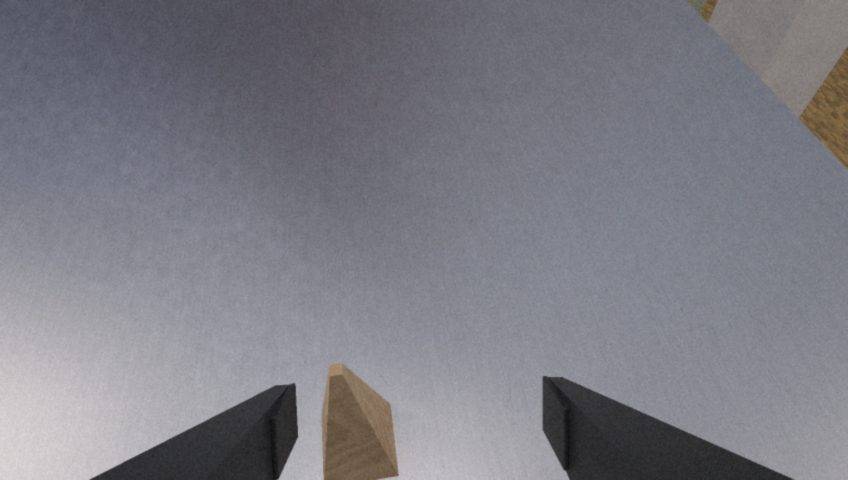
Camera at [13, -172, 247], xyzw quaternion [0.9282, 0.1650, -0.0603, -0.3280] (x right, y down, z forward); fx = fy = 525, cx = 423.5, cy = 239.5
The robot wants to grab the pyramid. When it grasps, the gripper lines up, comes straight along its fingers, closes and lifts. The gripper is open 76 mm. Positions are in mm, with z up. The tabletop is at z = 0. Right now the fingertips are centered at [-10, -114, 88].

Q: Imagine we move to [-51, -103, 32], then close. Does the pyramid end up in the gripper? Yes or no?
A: Yes

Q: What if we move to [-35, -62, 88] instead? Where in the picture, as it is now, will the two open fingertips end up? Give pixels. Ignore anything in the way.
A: [304, 262] and [505, 257]

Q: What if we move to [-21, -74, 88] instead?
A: [323, 297] and [534, 291]

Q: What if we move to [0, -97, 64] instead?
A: [355, 401] and [566, 395]

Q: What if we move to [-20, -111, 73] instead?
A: [283, 408] and [506, 401]
